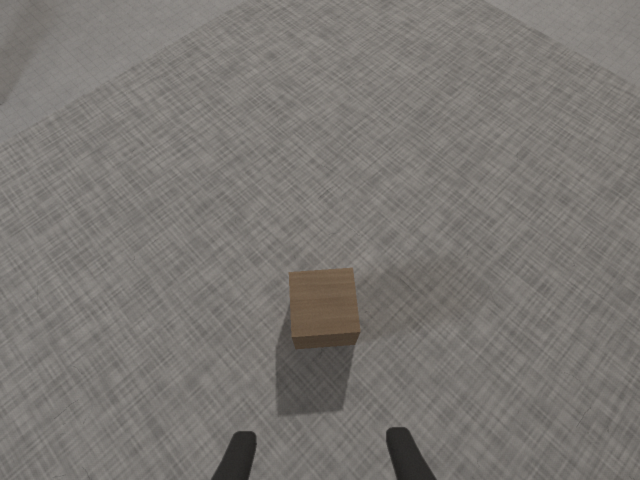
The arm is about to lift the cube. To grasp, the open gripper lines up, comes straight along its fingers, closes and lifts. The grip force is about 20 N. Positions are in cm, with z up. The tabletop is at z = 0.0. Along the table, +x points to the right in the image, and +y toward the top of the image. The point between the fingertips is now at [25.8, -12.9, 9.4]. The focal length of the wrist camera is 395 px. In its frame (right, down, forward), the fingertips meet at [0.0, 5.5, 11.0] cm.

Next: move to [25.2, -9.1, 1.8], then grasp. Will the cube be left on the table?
Yes.
